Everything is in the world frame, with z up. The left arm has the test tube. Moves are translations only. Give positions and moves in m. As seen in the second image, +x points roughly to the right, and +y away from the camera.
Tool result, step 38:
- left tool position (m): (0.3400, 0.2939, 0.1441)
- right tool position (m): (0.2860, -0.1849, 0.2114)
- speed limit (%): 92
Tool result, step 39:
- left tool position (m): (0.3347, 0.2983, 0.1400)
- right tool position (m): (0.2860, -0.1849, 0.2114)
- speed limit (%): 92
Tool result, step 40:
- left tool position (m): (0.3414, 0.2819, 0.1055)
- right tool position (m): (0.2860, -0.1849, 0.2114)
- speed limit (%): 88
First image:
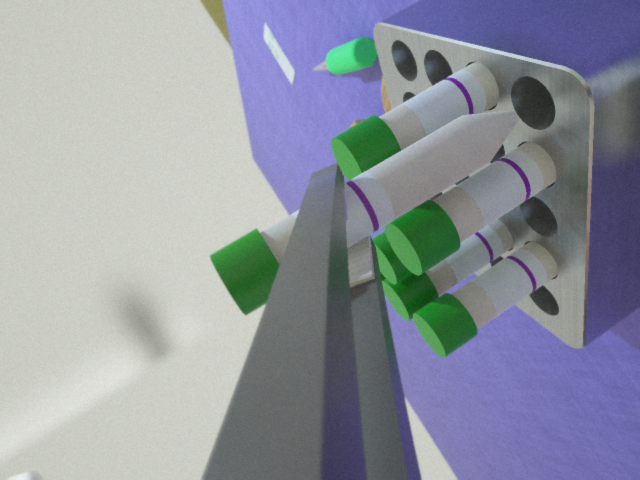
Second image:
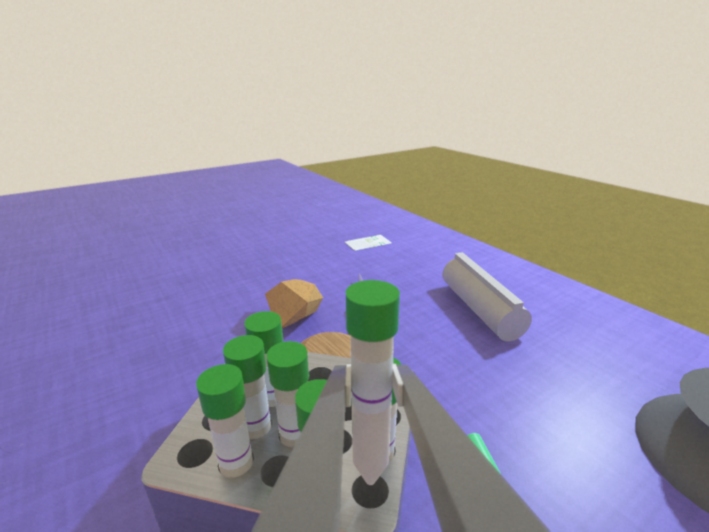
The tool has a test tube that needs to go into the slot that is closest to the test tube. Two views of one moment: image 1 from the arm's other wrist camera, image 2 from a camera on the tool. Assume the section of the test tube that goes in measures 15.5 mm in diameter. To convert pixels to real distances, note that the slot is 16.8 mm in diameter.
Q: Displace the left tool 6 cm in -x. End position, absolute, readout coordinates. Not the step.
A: (0.2814, 0.2819, 0.1055)

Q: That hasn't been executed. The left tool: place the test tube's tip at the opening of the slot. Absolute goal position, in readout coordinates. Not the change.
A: (0.3414, 0.2829, 0.0977)
